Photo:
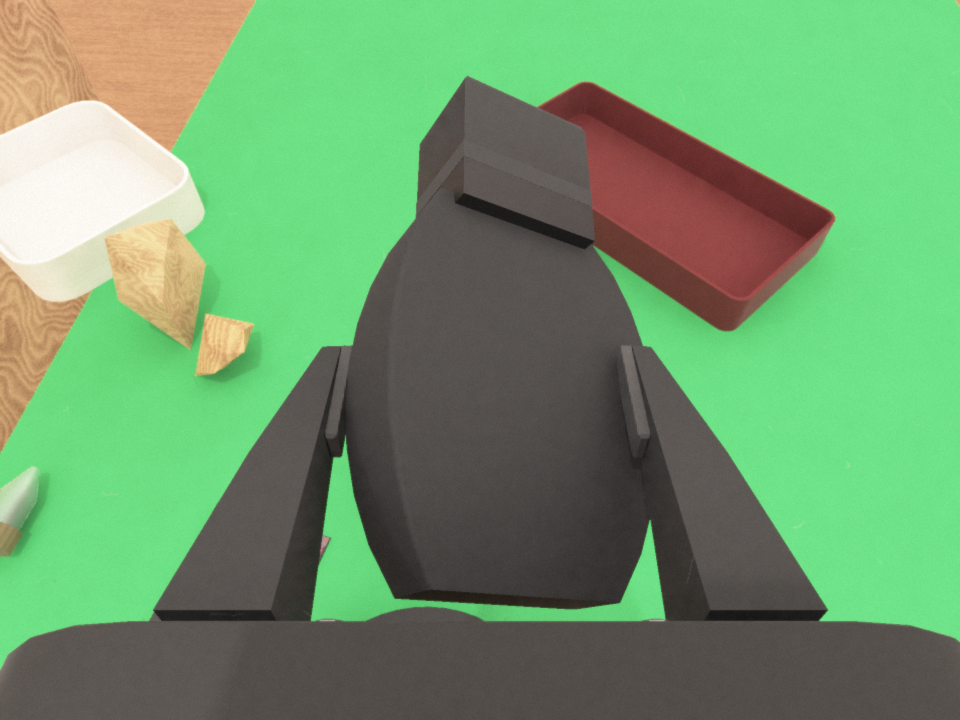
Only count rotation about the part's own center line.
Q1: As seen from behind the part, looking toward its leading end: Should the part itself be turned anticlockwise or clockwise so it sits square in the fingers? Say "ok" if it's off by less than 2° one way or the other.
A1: Anticlockwise
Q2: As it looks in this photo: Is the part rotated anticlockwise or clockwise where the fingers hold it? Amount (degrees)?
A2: 30° clockwise
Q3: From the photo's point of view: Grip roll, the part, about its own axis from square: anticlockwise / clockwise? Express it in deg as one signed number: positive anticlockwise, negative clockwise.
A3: -30
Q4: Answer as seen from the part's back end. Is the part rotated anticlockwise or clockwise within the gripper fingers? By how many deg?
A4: 30° clockwise
